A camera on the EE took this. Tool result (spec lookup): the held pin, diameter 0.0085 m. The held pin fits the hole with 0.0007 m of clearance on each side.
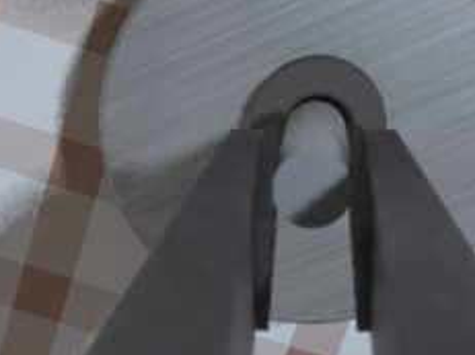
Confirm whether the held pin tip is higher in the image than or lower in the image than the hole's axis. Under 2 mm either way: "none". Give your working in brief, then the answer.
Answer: Tip at (315, 131), hole at (318, 128)
Gap along the axis ≈ 13.5 mm
Pushed straight in, it lands at (315, 108)
Its miss has a component of 19.7 px up in the image
Scale that way ≈ 6.55 px/mm
Offset = 19.7 / 6.55 = 3.0 mm
Answer: higher
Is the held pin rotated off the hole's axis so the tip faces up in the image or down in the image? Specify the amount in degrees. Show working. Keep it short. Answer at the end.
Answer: Tip at (315, 131)
30 mm back along its center line: (313, 165)
If it were straight, that would be at (315, 196)
The difference has a component of 30.1 px up in the image
At about 8.16 px/mm, that's 30.1 / 8.16 = 3.7 mm
Its back end leans asin(3.7 / 30) = 7° that way, so its tip points down in the image
Answer: 7° down
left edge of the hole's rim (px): (285, 128)
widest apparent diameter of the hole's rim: 66 px
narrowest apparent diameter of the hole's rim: 63 px
